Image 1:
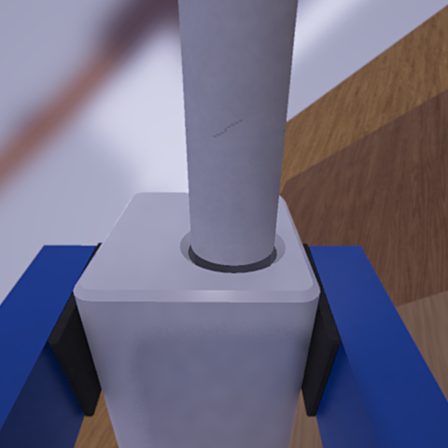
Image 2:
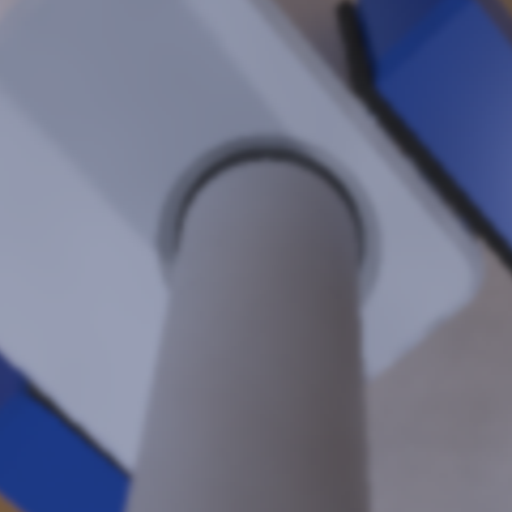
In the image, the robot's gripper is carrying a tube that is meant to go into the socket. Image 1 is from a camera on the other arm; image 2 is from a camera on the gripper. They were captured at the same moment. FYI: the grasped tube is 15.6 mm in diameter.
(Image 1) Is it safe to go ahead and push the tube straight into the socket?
Yes. It's lined up and straight, so slide it straight in.
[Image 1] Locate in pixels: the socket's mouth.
(232, 243)
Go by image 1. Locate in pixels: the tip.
(232, 243)
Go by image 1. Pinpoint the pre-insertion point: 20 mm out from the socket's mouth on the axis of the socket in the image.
(235, 132)
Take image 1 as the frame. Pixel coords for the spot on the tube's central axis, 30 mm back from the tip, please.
(236, 56)
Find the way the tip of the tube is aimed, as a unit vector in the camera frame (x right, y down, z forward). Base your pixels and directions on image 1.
[-0.01, 0.85, 0.53]
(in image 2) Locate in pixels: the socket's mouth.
(269, 249)
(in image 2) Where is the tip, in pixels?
(269, 250)
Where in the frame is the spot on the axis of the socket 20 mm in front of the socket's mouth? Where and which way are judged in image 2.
(262, 344)
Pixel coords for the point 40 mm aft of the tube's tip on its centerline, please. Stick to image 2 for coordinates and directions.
(253, 468)
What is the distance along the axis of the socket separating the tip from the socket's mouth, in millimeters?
0.1 mm
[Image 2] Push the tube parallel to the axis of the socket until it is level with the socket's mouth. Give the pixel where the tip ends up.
(269, 249)
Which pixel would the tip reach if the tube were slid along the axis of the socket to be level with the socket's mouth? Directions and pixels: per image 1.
(232, 243)
